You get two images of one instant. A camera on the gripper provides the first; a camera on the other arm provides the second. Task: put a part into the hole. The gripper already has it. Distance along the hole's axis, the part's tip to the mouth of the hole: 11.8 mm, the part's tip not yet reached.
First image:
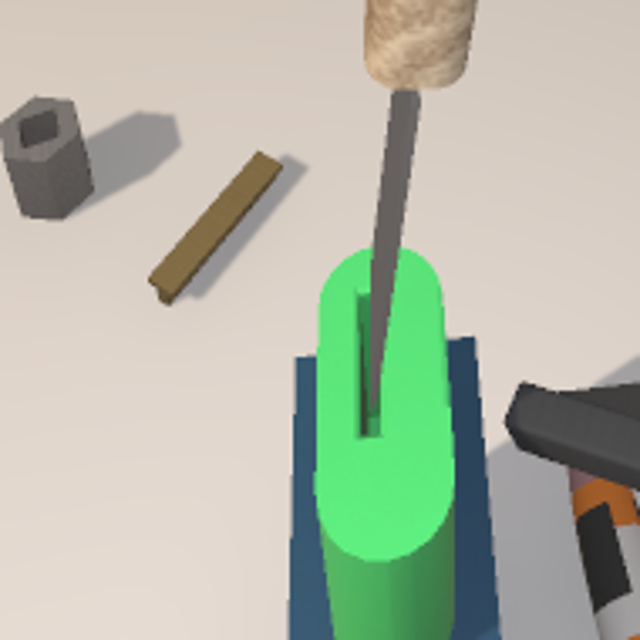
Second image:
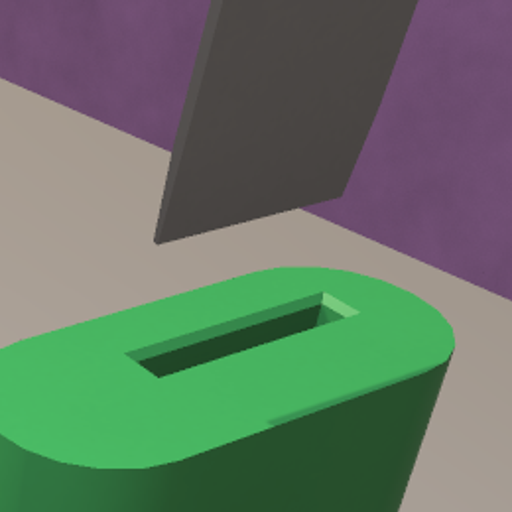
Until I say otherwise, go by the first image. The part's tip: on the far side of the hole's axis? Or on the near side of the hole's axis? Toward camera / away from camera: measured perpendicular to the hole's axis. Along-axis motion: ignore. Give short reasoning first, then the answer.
The first image: tip at (372,340), hole at (369,359)
The second image: tip at (250,218), hole at (245,332)
Let g be the gap along the axis, d the offset away from the first image's camera, and s the offset to the right in the first image
s ≈ 0.6 mm
In the first image it looks 2.4 mm out along the axis: 0.46 g + 0.89 d = 2.4
In the second image it looks 9.0 mm out along the axis: 0.88 g + 0.37 d - 0.29 s = 9.0
Solving: g = 11.9 mm, d = -3.4 mm
So: Near side
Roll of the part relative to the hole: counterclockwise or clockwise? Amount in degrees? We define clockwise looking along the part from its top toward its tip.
Clockwise, 1°
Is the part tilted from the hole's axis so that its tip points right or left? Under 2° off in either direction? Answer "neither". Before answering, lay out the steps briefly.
Tip at (372,340)
50 mm back along its center line: (399,138)
If it were straight, that would be at (358,139)
The difference has a component of 41.3 px right
At about 7.77 px/mm, that's 41.3 / 7.77 = 5.3 mm
Its top leans asin(5.3 / 50) = 6° that way, so its tip points left
So: Left
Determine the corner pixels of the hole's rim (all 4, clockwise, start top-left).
(358,292), (377,290), (381,431), (360,434)
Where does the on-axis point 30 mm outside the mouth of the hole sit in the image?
(362,252)
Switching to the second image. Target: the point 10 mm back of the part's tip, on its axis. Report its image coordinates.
(287,102)
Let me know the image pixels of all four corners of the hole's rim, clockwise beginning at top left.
(135,355), (323,296), (349,311), (159,372)
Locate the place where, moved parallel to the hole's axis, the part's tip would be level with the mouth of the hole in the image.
(222,345)
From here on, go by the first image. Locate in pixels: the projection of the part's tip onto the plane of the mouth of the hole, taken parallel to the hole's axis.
(374,380)
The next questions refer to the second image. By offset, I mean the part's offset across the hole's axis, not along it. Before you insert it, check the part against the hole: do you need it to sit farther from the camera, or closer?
Farther
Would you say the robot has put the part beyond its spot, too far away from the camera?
No
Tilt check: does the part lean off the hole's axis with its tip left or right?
Left
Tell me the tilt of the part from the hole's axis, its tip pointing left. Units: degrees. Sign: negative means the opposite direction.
4
